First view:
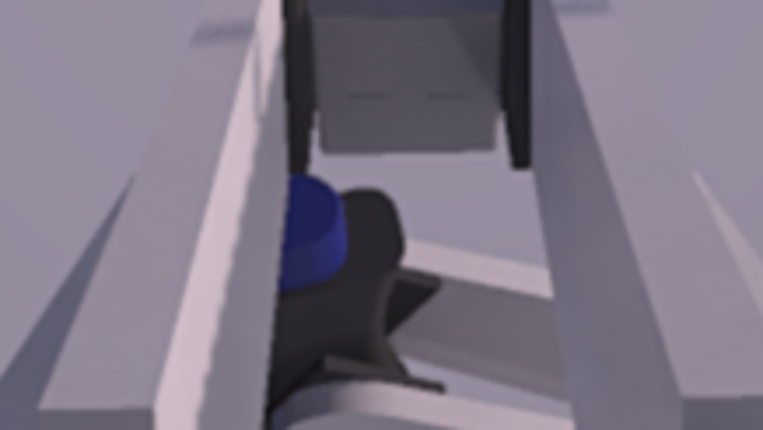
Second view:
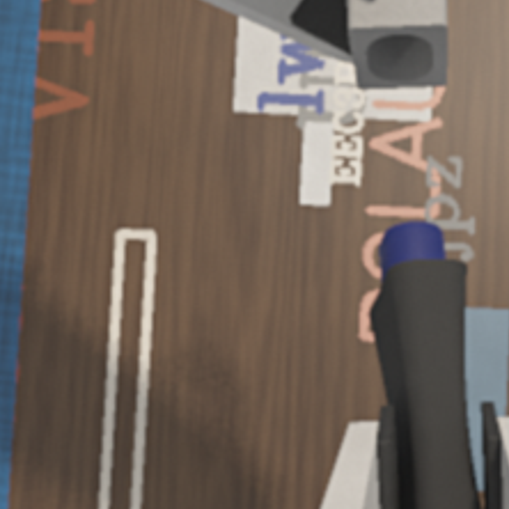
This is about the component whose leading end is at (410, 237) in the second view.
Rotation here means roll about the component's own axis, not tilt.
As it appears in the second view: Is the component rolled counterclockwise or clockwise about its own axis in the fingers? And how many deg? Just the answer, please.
13 deg clockwise
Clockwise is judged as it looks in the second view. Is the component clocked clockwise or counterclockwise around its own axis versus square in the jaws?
Clockwise
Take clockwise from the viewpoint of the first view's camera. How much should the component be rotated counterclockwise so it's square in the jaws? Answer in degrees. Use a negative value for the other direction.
-13
